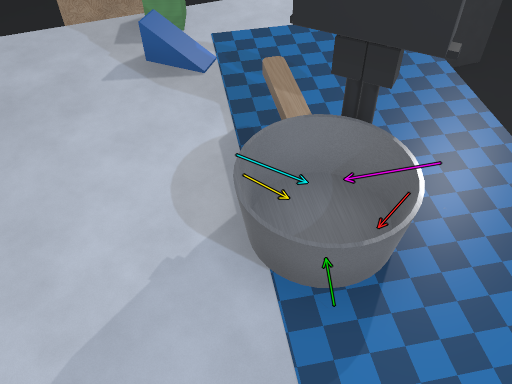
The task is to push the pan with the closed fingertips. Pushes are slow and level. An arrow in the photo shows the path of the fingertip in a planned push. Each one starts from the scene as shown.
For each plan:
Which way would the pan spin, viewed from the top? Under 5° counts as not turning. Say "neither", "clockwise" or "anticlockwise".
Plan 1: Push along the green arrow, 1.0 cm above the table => neither
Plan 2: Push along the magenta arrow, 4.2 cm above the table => neither
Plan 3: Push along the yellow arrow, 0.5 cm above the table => neither
